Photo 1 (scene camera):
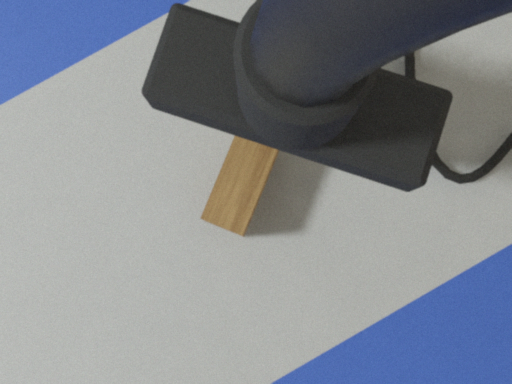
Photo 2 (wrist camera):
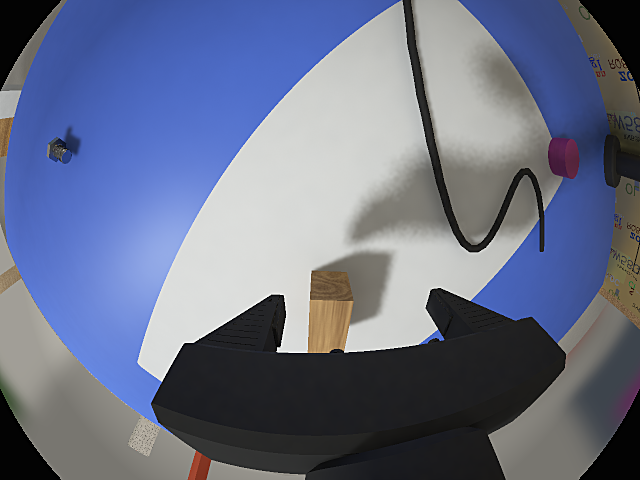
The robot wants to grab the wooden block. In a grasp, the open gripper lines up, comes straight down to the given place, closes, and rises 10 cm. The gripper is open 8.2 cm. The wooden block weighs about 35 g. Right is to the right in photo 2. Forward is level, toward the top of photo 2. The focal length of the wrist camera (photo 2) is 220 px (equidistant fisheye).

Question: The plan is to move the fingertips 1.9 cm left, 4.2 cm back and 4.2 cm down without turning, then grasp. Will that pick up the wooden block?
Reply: Yes.

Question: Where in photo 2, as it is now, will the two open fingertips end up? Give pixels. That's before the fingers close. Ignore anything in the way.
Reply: (273, 312) and (373, 311)
